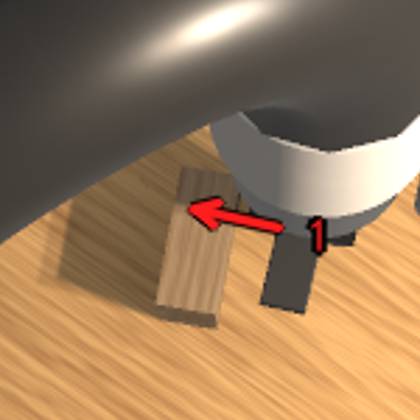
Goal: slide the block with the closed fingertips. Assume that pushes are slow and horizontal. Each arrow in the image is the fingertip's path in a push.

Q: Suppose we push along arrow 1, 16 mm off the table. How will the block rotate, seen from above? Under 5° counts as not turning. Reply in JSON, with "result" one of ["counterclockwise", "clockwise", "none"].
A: {"result": "counterclockwise"}
